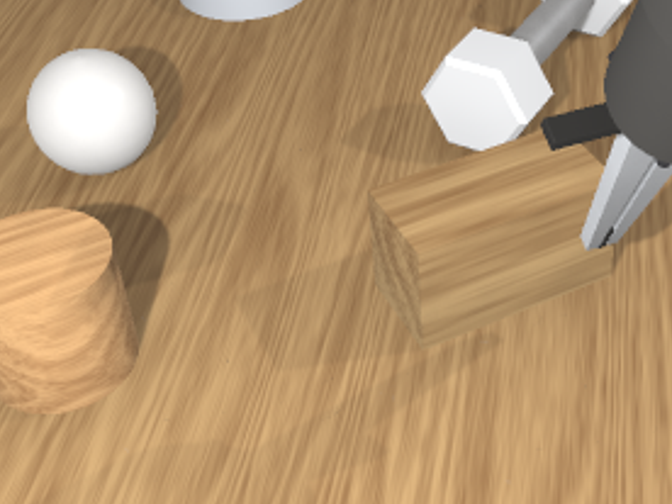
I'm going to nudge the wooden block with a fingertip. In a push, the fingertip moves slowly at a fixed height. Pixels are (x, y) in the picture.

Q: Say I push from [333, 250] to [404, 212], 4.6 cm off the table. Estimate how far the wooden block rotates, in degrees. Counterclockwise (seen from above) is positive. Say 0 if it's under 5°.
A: -7
